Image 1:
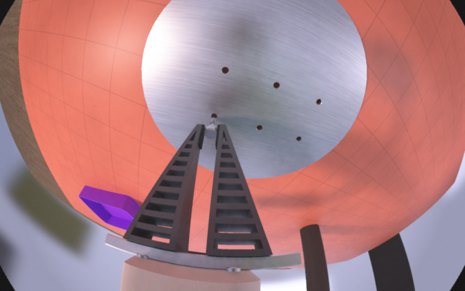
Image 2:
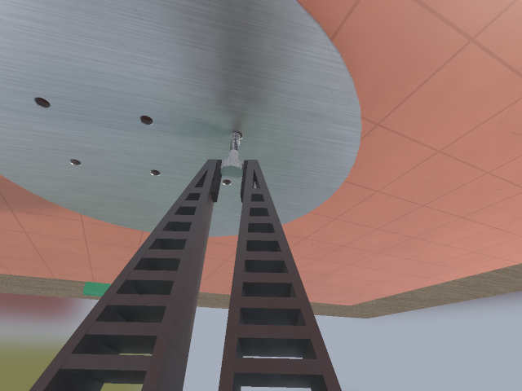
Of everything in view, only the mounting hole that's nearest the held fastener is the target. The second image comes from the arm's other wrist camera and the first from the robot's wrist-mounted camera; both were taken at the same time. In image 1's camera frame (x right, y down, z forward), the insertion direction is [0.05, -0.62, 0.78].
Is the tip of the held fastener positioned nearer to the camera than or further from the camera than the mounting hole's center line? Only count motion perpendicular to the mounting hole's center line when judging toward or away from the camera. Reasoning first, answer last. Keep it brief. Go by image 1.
Image 1: leading end at (213, 119), mounting hole at (214, 116)
Image 2: leading end at (235, 135), mounting hole at (236, 135)
Let g be the gap along the axis, d the offset away from image 1's camera, and s the offset to the right in image 1
s ≈ 0.7 mm
In image 1 it looks 2.5 mm out along the axis: 0.49 g + 0.87 d = 2.5
In image 2 it looks -0.2 mm out along the axis: 0.72 g - 0.68 d - 0.11 s = -0.2
Solving: g = 1.7 mm, d = 1.9 mm
Final answer: Further

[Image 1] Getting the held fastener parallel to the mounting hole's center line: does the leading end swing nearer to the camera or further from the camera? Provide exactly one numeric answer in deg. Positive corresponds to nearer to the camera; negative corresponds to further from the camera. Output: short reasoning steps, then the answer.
Leading end at (213, 119)
20 mm back along its center line: (210, 133)
If it were straight, that would be at (210, 133)
The difference has a component of 0.5 px nearer to the camera
At about 1.16 px/mm, that's 0.5 / 1.16 = 0.4 mm
Its rear end leans asin(0.4 / 20) = 1° that way, so its leading end points further from the camera
Final answer: 1

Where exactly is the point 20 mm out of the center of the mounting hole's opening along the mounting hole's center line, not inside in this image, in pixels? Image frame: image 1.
(210, 129)

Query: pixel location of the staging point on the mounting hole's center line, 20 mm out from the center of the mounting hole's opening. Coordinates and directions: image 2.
(234, 171)

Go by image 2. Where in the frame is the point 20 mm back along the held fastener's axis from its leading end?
(232, 171)

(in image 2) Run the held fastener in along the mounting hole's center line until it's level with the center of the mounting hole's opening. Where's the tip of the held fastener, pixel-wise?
(236, 132)

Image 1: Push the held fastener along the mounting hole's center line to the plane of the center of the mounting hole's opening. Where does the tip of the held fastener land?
(214, 118)

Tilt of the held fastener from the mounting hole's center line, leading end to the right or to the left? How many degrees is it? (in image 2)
Right, 1°
